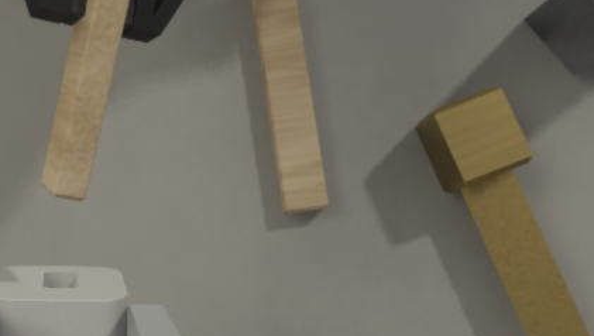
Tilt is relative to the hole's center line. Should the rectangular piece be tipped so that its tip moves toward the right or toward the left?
Its tip should move toward the right.
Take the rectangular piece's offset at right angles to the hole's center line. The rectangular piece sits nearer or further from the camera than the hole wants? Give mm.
Nearer, 8 mm.
